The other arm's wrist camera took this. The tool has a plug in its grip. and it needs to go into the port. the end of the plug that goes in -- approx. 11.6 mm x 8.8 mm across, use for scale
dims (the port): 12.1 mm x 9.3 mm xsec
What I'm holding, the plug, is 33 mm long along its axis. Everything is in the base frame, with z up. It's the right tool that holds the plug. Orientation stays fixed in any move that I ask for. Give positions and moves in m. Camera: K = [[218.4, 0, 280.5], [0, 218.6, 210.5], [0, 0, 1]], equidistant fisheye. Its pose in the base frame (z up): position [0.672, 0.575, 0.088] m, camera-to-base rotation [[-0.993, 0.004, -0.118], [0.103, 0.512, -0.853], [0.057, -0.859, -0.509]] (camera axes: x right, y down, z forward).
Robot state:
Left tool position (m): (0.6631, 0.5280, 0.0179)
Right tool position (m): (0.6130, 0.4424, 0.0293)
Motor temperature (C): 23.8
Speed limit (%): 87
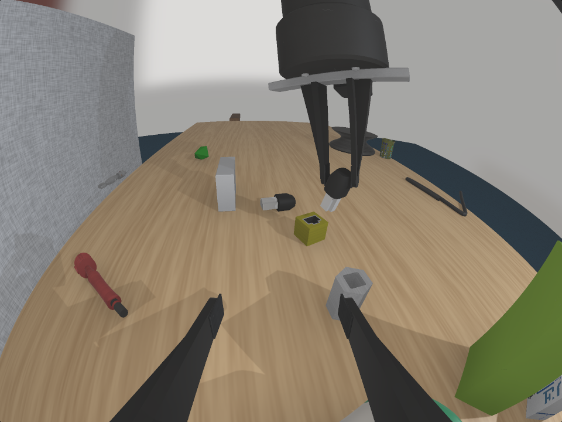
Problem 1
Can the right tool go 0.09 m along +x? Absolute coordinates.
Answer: (0.7030, 0.4424, 0.0293)
